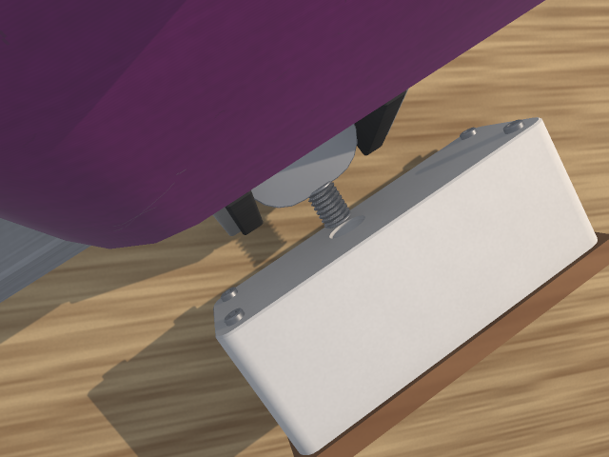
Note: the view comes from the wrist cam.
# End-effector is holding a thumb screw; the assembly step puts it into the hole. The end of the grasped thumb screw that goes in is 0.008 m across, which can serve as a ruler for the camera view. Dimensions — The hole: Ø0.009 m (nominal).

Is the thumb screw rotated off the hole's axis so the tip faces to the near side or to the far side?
Far side
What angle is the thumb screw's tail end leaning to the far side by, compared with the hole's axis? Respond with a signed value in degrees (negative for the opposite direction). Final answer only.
-3
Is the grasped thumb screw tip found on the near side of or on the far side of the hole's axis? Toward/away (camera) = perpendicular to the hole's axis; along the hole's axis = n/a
Far side
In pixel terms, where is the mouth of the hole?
(347, 226)
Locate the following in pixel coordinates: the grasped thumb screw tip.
(338, 220)
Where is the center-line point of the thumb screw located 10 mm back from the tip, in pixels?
(318, 187)
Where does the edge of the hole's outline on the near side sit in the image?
(349, 230)
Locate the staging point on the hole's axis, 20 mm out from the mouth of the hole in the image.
(305, 157)
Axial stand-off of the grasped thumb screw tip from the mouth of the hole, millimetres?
1.8 mm
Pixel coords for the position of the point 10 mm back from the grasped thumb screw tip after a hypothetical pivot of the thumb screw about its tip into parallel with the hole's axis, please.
(318, 187)
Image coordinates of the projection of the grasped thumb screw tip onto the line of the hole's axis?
(343, 220)
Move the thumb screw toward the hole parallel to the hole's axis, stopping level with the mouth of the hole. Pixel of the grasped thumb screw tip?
(342, 226)
